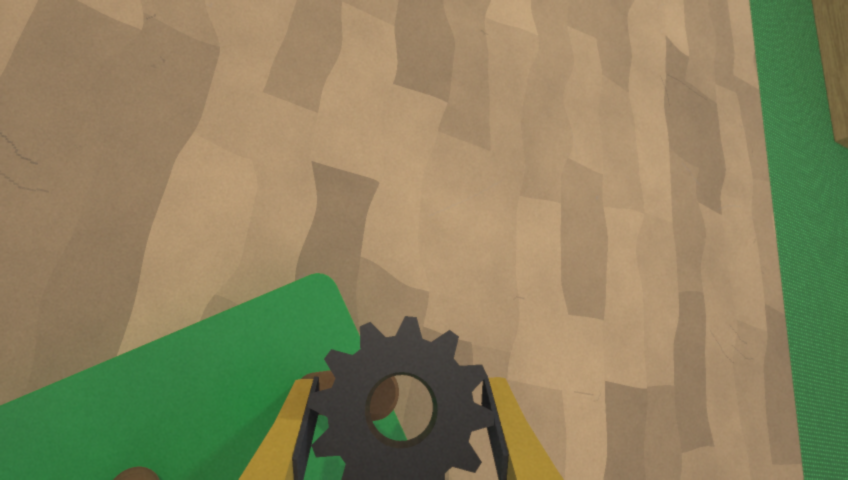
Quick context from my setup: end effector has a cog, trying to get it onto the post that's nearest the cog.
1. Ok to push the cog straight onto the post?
Not yet. Swing the cog's rear end 24 deg away from the viewer, pivoting on its leading end. Move the cog 3.3 mm toward the top of the picture. Then slide it straight on.
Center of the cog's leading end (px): (401, 407)
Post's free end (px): (376, 392)
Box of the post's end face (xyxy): [357, 371, 395, 413]
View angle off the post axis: 22 deg
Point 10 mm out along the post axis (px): (393, 392)
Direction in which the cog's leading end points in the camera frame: [-0.04, 0.28, 0.96]
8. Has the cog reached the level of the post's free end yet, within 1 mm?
No
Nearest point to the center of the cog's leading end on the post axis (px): (400, 392)
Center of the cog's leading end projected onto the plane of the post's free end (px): (377, 406)
